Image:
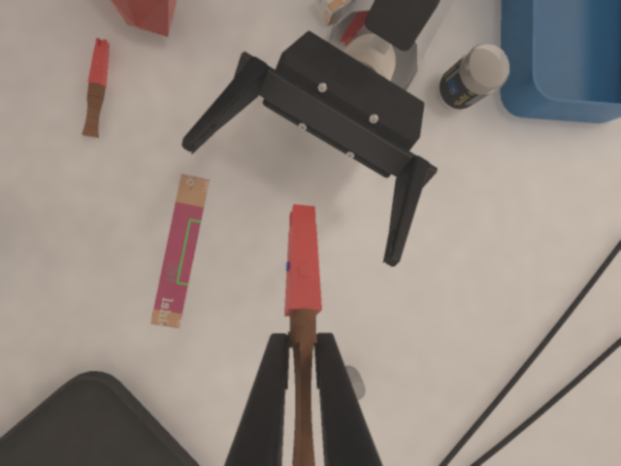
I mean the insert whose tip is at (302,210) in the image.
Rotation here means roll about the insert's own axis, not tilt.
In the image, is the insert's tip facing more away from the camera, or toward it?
Away
